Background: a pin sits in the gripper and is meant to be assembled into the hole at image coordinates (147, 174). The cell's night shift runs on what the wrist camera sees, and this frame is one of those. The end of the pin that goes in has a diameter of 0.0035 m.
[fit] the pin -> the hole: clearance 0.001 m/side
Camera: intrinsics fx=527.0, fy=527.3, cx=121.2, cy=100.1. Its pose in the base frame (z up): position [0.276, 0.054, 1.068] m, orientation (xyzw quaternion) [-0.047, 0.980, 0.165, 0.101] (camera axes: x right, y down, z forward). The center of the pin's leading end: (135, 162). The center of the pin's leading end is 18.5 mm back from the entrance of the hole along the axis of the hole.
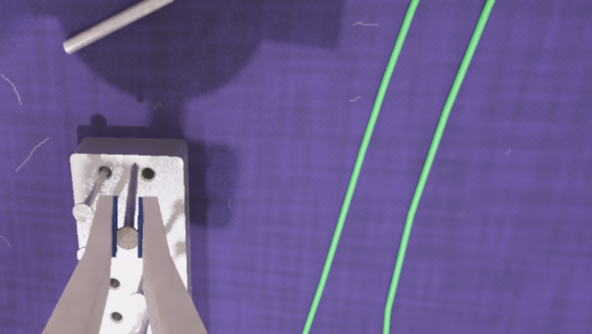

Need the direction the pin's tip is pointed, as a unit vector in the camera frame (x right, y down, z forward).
[0.07, -0.32, 0.94]
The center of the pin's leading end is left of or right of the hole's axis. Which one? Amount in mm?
Left, 6.5 mm
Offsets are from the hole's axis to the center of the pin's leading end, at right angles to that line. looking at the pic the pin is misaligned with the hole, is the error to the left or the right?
to the left
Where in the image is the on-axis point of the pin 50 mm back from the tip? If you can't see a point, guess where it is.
(127, 236)
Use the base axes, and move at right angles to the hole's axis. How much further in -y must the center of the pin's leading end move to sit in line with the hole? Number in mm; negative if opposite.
-13.8
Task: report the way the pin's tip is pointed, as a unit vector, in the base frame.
[0.15, 0.01, -0.99]
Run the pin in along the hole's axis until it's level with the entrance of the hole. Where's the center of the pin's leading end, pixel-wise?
(143, 144)
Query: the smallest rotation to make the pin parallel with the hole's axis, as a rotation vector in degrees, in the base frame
[0, 8, 0]
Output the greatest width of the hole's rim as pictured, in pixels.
13 px
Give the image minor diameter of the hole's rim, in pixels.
11 px
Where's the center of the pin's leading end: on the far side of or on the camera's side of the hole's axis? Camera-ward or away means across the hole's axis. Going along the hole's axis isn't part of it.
Camera's side
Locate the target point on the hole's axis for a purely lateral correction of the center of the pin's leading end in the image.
(139, 195)
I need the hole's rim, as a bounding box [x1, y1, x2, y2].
[141, 168, 154, 180]
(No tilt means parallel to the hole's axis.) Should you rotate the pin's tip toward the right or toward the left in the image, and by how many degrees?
Toward the right, 8°
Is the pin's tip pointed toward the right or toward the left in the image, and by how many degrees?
Toward the left, 8°
